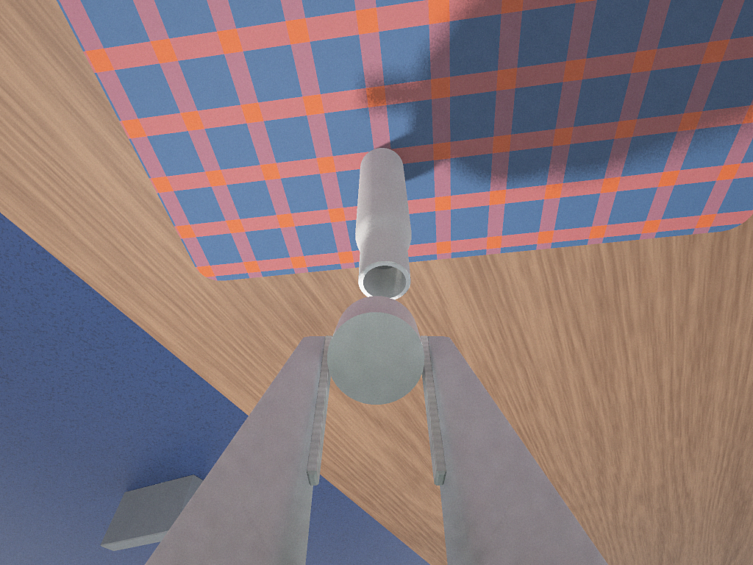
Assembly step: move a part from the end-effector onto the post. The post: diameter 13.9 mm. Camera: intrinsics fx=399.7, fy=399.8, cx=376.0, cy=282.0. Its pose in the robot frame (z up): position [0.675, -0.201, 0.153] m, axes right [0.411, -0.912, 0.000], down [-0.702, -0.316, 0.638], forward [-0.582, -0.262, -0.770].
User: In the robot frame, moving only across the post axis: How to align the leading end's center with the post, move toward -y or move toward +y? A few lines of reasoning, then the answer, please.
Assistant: Move to the right ≈ 2.0 mm, along [0.43, -0.90, 0.00]
Move further from the camera ≈ 0.4 mm, along [-0.90, -0.43, 0.00]
y: 2.0 × -0.9 + 0.4 × -0.43 = -2.0 mm
So: -y

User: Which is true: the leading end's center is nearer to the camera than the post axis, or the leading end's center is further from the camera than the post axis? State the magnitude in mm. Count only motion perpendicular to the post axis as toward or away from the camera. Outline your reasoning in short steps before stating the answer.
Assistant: Leading end at [377, 335], post at [384, 282]
Gap along the axis ≈ 19.2 mm
Pushed straight on, it lands at [376, 281]
Its miss has a component of 1.2 px nearer to the camera
Scale that way ≈ 2.92 px/mm
Offset = 1.2 / 2.92 = 0.4 mm
So: nearer, 0.4 mm

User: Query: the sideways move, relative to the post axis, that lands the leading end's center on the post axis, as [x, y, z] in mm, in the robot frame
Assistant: [0.5, -2.0, 0.0]

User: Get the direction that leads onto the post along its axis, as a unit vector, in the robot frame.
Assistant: [0.00, 0.00, -1.00]

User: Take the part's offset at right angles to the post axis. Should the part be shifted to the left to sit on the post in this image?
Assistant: No

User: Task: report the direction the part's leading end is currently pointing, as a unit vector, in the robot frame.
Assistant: [-0.44, -0.22, -0.87]

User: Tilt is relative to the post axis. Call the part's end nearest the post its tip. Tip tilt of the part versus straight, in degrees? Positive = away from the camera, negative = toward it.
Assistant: +30°

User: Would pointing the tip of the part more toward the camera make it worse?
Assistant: No
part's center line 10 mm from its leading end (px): [376, 350]
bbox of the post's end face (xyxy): [358, 261, 410, 302]
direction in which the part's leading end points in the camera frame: [0.02, -0.18, 0.98]
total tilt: 30°
